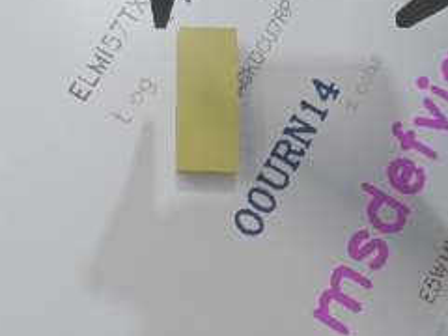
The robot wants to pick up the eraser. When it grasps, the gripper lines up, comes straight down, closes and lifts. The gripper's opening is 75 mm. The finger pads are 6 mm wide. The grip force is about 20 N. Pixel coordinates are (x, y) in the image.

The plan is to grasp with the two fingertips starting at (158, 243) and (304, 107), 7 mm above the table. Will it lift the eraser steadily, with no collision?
No.
